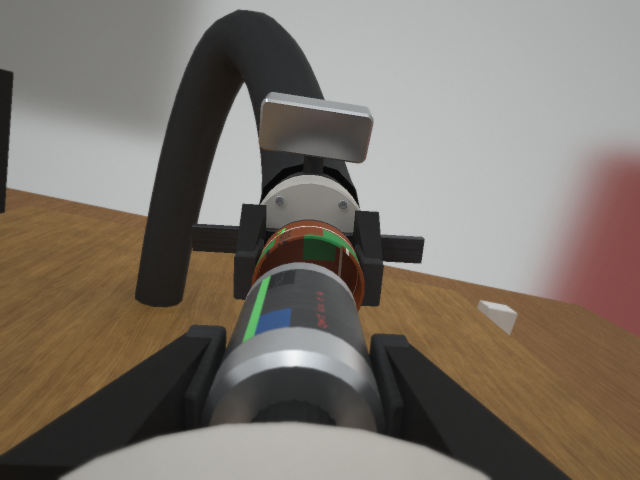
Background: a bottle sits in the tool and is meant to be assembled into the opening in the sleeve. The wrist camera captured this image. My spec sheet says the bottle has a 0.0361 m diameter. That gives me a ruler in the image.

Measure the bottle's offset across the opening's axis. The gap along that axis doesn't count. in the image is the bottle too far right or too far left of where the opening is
too far left

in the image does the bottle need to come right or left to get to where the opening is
right

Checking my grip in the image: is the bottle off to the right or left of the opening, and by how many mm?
Left, 2.5 mm
